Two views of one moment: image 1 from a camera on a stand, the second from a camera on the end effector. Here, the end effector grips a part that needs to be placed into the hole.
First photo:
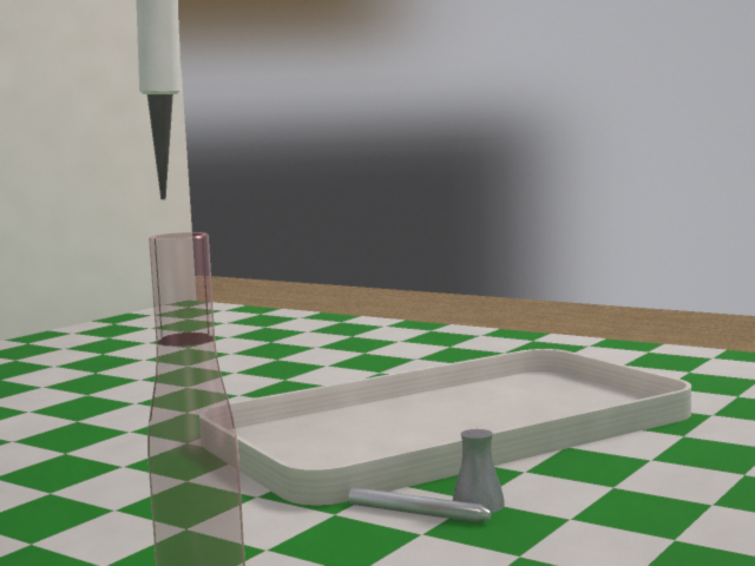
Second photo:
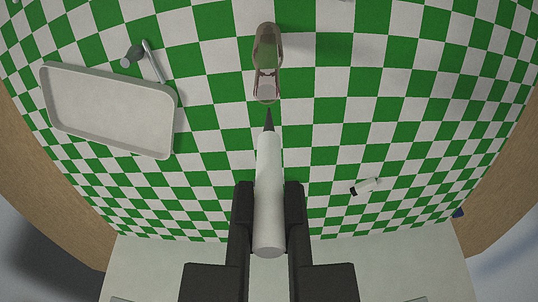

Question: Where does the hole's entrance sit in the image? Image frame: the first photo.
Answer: (178, 235)
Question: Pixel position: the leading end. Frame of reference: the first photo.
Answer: (163, 199)
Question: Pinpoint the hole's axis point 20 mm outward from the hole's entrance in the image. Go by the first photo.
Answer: (174, 166)
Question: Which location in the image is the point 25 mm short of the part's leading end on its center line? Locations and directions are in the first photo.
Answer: (160, 112)
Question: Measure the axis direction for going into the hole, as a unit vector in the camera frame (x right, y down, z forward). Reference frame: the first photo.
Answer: [0.04, 0.99, 0.16]
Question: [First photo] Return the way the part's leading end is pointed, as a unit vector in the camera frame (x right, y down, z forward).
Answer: [-0.01, 0.98, 0.20]
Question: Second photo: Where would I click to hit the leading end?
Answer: (268, 108)
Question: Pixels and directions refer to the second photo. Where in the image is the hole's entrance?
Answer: (266, 93)
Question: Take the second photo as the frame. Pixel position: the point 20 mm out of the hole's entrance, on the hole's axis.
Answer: (266, 111)
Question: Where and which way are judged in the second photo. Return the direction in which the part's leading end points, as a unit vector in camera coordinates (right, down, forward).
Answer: [0.00, -0.65, 0.76]
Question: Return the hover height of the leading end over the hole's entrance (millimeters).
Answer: 10.6
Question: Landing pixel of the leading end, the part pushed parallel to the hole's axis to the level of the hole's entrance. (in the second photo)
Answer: (269, 99)
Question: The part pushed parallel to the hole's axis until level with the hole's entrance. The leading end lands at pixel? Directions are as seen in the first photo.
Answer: (165, 235)
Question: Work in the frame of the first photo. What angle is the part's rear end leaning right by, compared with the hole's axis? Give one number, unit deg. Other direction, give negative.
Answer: 2.2
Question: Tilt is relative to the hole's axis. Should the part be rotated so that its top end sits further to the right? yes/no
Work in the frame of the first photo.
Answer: no
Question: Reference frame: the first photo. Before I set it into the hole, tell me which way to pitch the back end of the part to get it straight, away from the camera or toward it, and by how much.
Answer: Away from the camera by 3.0°
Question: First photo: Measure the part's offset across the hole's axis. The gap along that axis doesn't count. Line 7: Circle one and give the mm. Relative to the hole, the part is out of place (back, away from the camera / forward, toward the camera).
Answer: Back, away from the camera, 2.2 mm
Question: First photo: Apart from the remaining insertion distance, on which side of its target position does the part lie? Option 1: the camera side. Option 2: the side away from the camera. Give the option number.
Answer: 2
